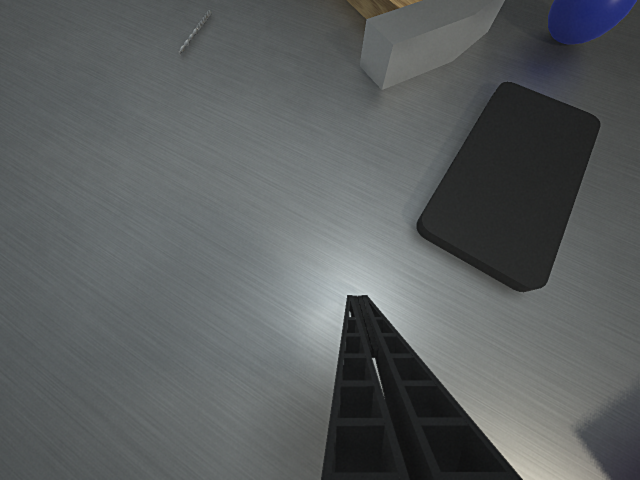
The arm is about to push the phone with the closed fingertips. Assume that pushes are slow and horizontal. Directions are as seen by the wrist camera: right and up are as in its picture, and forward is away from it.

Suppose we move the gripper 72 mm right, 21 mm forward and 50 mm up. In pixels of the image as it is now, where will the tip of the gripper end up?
(477, 202)

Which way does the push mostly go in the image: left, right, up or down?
right

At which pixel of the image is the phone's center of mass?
(514, 170)

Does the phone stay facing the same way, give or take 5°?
Yes.
